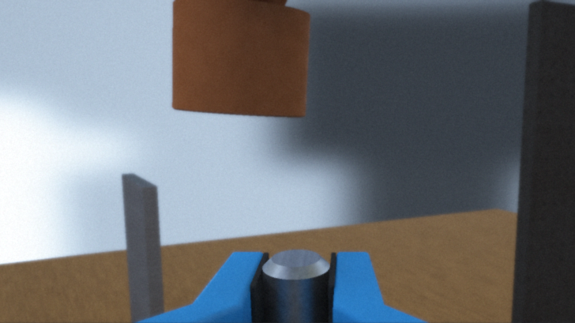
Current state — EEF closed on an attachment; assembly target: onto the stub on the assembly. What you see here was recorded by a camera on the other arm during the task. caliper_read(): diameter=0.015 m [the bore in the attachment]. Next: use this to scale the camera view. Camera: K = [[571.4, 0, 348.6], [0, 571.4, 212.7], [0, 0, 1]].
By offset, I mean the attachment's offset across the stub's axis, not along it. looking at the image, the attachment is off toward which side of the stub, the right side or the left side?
the left side
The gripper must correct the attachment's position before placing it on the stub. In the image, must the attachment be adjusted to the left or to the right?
To the right
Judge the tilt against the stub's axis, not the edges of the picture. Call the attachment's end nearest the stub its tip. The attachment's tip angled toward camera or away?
toward
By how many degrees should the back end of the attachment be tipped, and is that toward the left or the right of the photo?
4°, toward the left.
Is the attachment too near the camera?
Yes
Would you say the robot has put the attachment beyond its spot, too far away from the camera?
No
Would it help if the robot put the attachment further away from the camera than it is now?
Yes
